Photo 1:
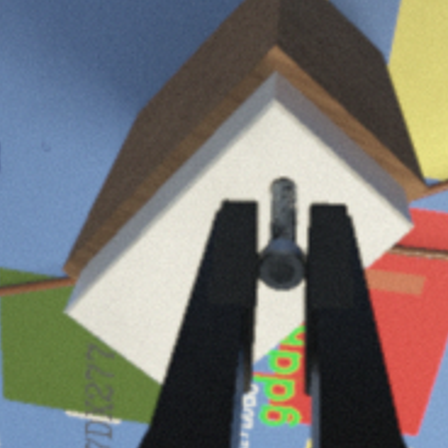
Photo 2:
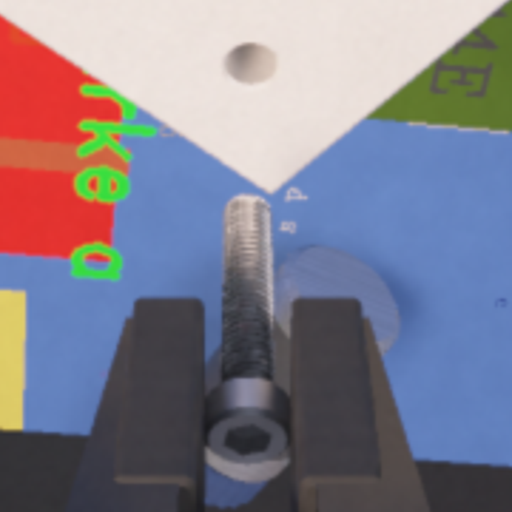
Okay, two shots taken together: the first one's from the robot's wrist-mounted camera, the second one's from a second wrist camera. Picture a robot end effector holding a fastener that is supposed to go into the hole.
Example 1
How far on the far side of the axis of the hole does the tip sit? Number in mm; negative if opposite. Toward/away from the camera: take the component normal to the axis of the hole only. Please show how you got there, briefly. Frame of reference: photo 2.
Photo 2: tip at [247, 211], hole at [251, 66]
Photo 1: tip at [284, 192], hole at [282, 190]
Let g be the gap along the axis, d the offset away from photo 2's camera, and s the offset to the right in photo 2
s ≈ -0.4 mm
In photo 2 it looks 14.8 mm out along the axis: 0.61 g + 0.79 d = 14.8
In photo 1 it looks 0.4 mm out along the axis: 0.43 g - 0.9 d + 0.01 s = 0.4
Solving: g = 15.3 mm, d = 6.9 mm
Final answer: 6.9
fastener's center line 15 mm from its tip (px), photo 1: [283, 230]
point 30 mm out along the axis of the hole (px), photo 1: [279, 264]
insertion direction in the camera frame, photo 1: [0.03, -0.42, 0.91]
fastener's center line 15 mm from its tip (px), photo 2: [247, 321]
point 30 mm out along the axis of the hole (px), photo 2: [252, 266]
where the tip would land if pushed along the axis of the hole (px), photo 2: [247, 115]
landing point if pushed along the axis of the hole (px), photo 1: [285, 159]
